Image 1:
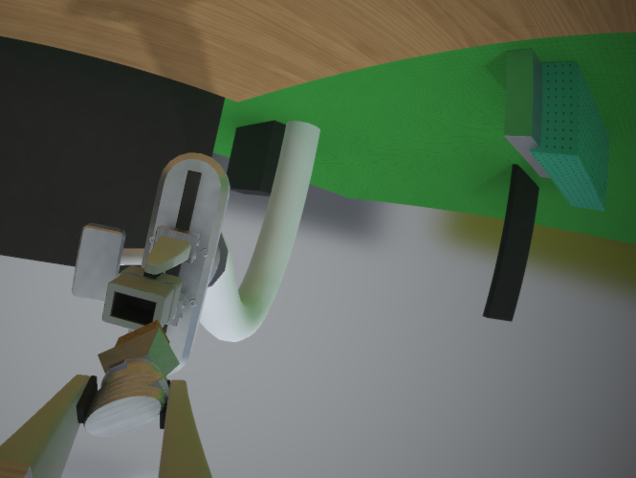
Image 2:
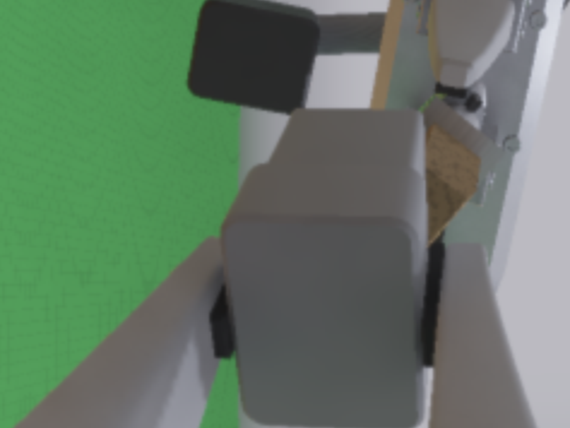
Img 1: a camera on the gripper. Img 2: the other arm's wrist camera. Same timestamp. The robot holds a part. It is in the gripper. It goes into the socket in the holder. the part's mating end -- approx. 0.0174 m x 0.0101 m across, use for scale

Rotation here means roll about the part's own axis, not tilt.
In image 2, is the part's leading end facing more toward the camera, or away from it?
Toward
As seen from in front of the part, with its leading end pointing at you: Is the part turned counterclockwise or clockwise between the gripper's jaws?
Clockwise
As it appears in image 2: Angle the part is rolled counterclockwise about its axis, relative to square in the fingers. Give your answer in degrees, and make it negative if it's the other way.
-28
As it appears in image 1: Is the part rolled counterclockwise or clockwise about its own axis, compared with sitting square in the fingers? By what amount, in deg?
Counterclockwise, 28°
